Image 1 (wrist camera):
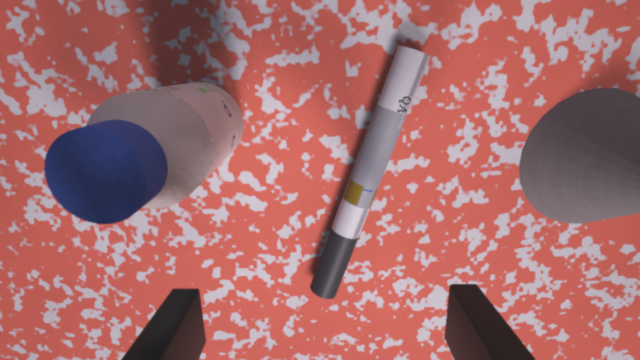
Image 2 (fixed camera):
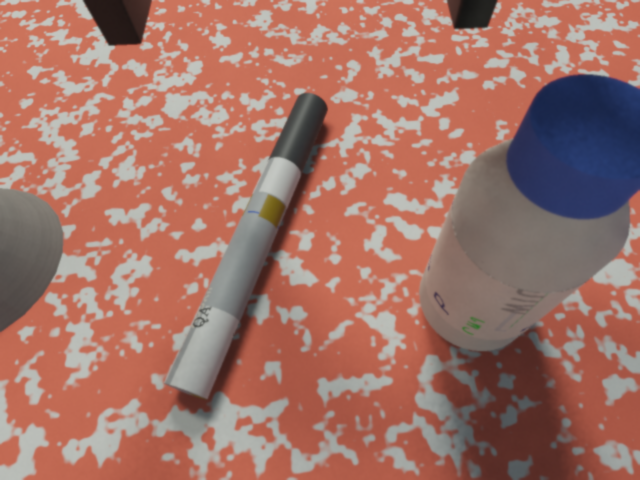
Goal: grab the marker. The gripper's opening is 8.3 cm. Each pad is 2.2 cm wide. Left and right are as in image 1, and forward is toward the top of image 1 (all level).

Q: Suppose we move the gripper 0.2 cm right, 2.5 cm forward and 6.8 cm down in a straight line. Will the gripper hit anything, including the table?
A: Yes
